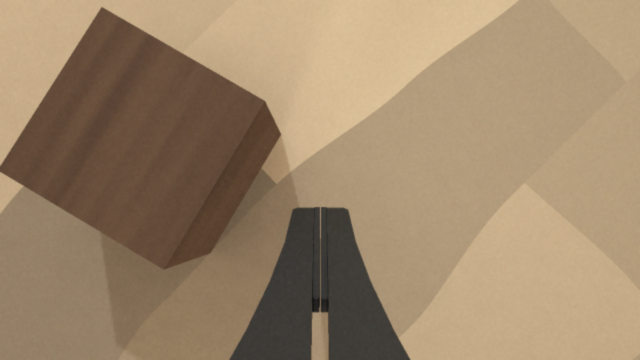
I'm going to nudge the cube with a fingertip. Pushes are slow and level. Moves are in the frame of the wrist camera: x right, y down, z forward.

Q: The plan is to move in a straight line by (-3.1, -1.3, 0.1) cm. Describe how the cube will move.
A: It slides along with almost no turn.

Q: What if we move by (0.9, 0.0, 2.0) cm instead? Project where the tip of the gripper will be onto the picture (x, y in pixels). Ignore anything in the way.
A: (348, 209)

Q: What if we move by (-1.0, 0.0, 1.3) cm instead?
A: (288, 210)

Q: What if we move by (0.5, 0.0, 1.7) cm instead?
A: (334, 210)

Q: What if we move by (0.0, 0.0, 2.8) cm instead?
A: (320, 207)
